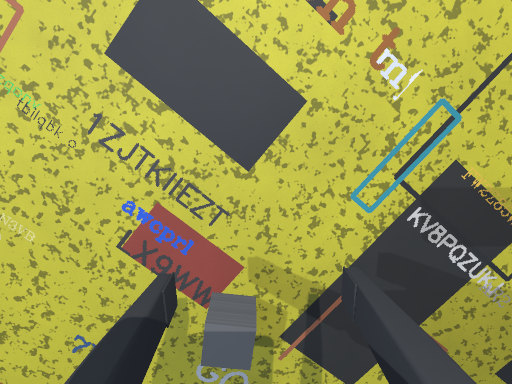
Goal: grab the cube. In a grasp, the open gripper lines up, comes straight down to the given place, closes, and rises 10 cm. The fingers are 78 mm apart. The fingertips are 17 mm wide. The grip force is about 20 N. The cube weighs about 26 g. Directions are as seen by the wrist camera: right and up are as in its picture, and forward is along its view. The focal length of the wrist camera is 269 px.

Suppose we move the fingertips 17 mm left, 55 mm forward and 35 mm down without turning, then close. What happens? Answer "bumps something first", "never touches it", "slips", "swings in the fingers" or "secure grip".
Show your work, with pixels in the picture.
Open fingertips: [175, 311] and [291, 307]
Their height above the table: 8 mm
Way in: clear.
The fingers overlap it by 23 mm from their tips.
Width at the pads: 32 mm
Once gripped, the pads press on it about 5° from head-on.
Weight: about 26 g
Center of mass: [230, 328], 11 mm horizontally from the middle of where it's gripped
The pads can hold that.
Answer: secure grip

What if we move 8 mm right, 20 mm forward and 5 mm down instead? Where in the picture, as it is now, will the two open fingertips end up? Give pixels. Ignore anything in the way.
[201, 284] and [345, 279]

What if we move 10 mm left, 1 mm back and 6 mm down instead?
[154, 301] and [321, 295]

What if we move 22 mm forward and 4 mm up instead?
[187, 266] and [329, 262]

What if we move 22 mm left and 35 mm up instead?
[129, 214] and [295, 209]
